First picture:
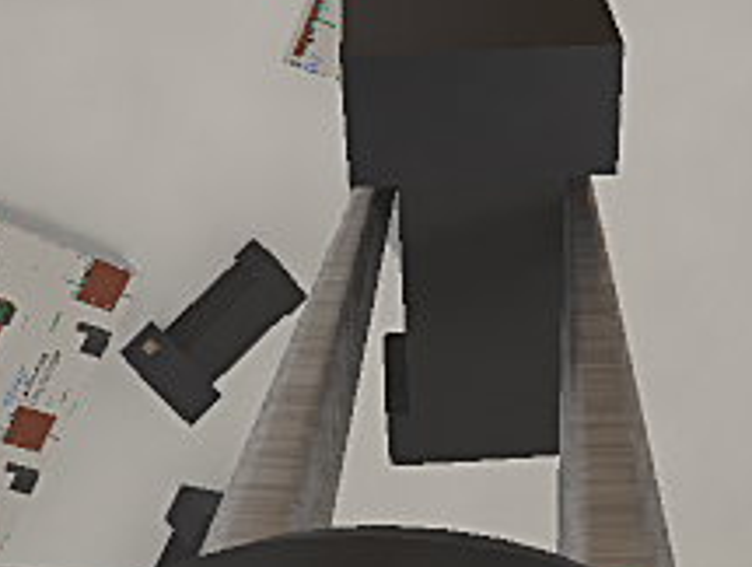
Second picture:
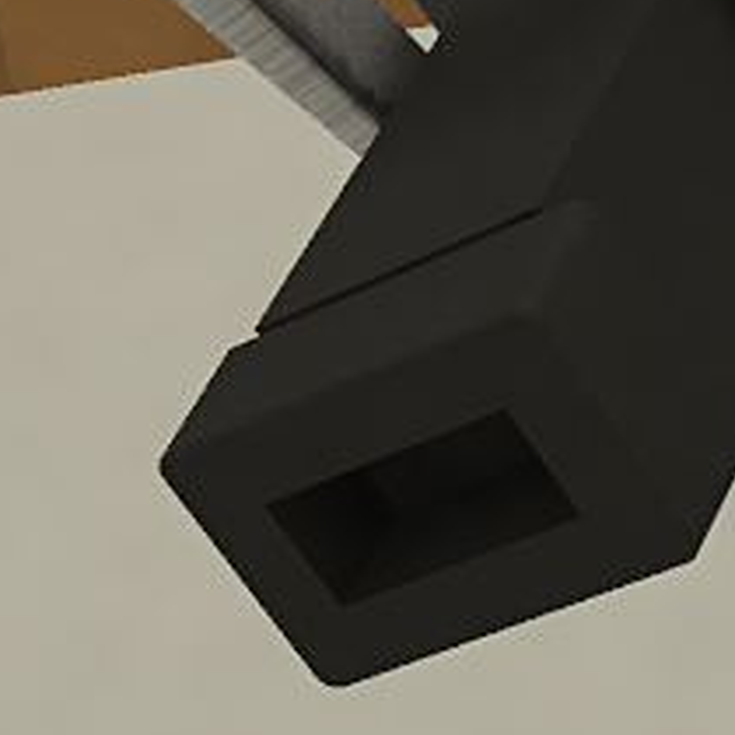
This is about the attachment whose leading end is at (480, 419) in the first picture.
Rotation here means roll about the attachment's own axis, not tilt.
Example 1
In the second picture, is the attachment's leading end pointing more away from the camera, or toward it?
Toward

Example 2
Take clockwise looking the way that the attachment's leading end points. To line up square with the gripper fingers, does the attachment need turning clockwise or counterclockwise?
Clockwise

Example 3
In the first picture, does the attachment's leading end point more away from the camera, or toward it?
Away
